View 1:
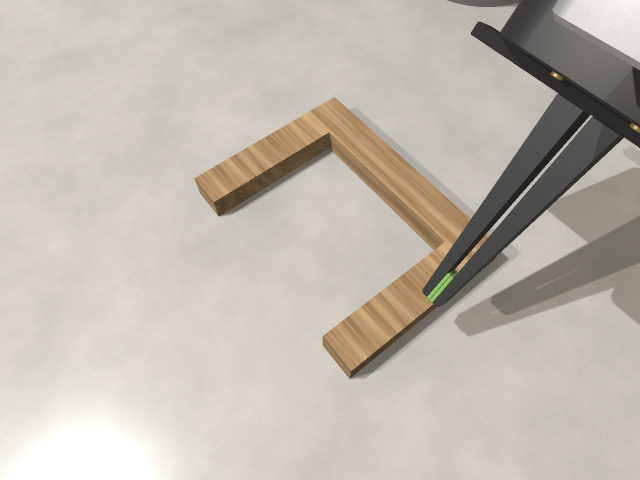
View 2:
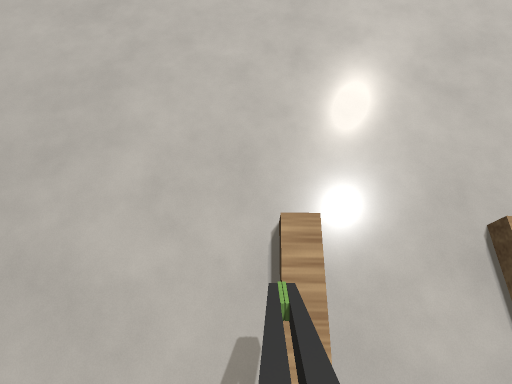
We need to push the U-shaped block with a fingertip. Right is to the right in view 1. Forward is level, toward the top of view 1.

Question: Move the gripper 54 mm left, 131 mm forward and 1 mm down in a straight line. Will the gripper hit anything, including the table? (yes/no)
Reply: no
